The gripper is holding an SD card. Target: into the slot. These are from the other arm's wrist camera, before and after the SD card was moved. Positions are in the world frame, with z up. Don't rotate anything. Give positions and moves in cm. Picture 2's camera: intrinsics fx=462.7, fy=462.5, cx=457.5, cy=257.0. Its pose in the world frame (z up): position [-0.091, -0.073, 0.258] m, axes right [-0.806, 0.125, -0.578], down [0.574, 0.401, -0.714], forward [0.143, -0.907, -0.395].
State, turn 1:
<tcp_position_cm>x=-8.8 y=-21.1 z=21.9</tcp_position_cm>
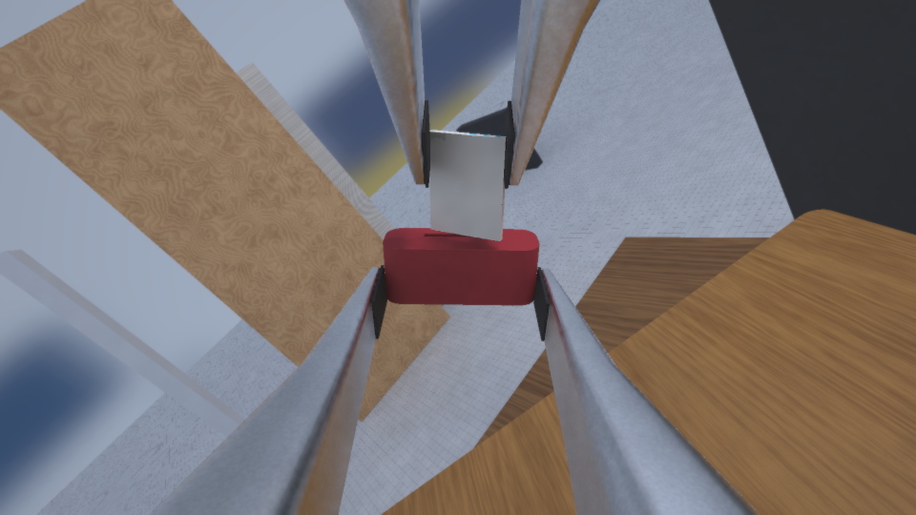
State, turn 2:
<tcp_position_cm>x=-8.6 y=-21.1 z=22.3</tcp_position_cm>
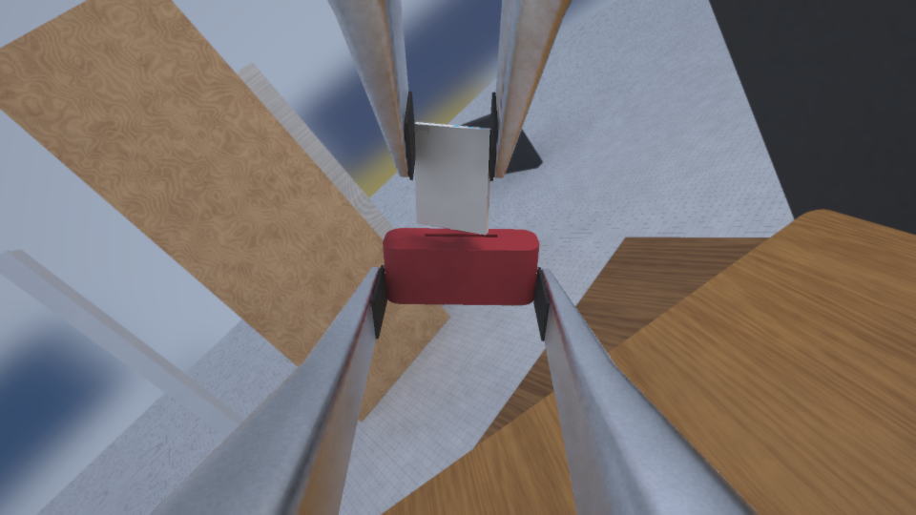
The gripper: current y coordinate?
-21.1 cm
